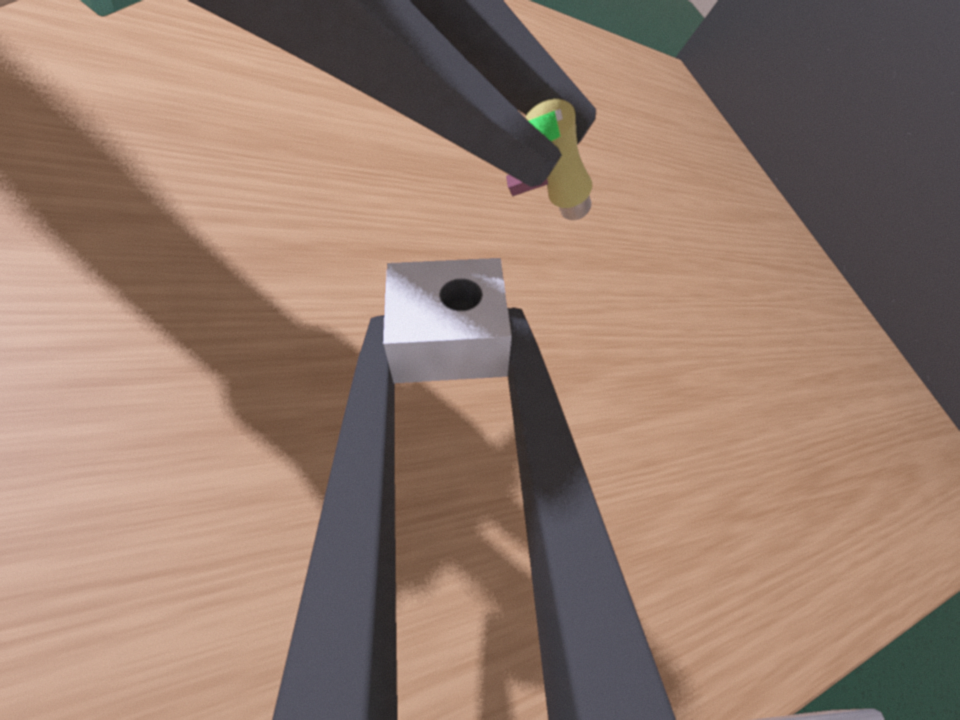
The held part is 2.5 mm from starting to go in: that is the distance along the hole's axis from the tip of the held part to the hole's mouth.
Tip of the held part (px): (575,207)
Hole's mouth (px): (461,294)
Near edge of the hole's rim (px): (458,310)
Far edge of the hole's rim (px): (463,279)
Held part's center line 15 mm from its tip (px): (562,166)
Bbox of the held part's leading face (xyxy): [560, 194, 591, 221]
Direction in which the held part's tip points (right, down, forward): [0.36, 0.34, 0.87]
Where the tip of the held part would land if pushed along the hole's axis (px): (574,215)

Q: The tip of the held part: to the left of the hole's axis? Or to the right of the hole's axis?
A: Right

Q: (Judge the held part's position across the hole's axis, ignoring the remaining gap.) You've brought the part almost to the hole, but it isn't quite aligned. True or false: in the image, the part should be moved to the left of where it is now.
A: True

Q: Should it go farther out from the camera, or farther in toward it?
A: Farther in toward the camera, 29 mm.

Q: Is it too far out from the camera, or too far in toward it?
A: Too far out from the camera, 29 mm.

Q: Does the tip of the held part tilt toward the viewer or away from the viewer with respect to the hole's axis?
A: Away

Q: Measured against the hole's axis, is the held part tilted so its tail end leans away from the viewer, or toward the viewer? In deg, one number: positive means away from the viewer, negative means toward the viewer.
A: -15

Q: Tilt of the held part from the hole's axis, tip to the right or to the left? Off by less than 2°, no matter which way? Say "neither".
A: Right

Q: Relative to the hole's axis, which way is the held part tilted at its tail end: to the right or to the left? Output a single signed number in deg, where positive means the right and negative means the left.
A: -20
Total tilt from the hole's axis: 24°
